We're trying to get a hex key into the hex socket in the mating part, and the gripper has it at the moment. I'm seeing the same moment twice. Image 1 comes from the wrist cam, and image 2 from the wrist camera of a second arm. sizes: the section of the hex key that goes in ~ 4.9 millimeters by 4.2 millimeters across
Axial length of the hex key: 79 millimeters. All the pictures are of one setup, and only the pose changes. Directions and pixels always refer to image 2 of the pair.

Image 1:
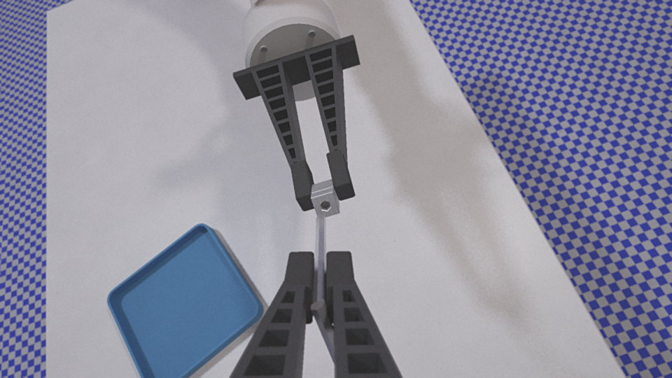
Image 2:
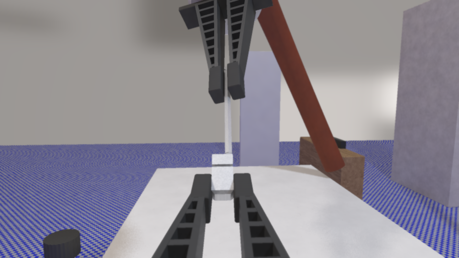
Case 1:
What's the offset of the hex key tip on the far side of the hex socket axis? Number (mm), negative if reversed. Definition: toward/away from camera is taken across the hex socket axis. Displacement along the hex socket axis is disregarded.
3.7

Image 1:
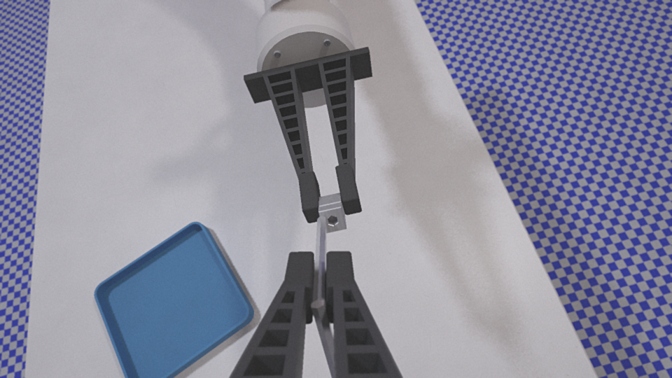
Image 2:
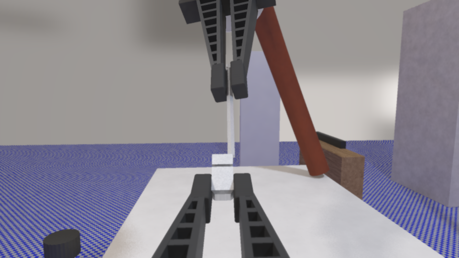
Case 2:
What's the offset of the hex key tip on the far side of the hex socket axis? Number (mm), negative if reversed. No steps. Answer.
-1.9

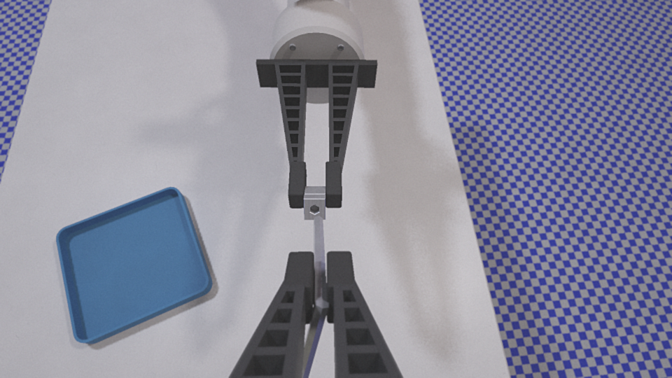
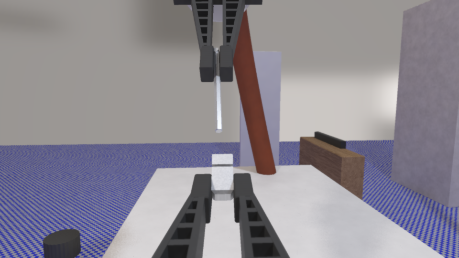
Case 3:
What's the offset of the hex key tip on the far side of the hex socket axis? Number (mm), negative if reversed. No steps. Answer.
-1.8

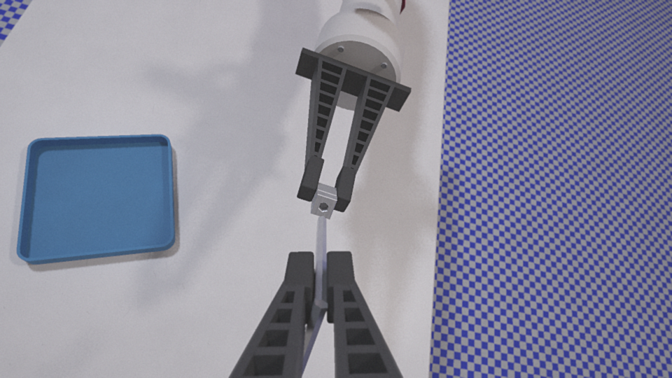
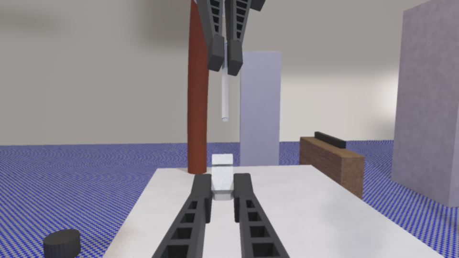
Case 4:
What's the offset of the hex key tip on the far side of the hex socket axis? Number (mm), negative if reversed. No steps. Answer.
-3.0

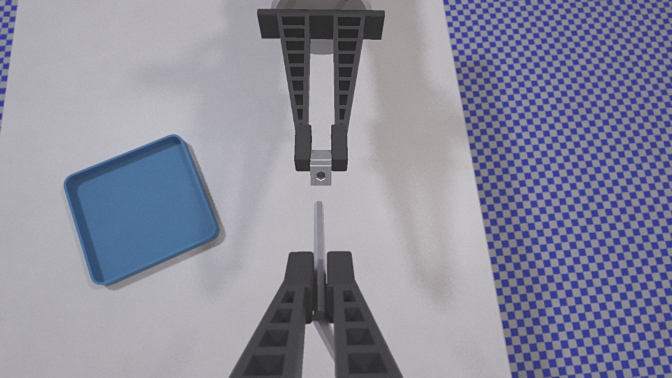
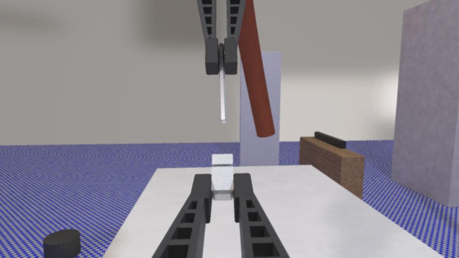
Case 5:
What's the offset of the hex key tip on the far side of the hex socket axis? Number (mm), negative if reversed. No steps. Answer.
1.5

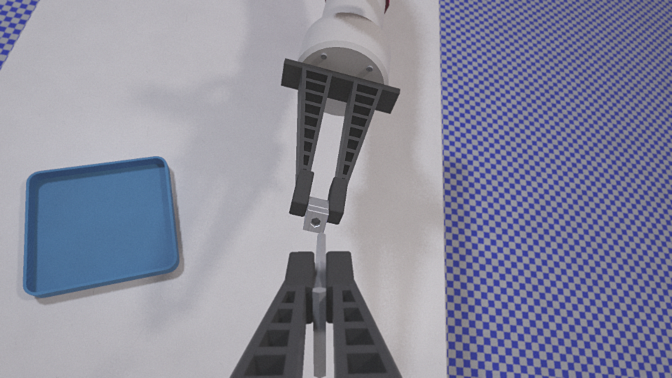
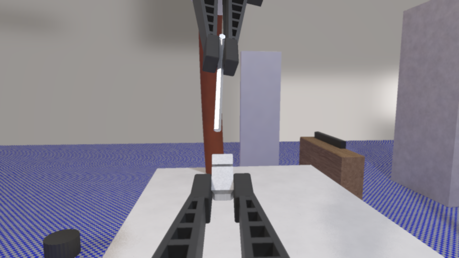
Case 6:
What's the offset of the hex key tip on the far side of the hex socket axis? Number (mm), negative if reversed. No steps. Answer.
-1.3
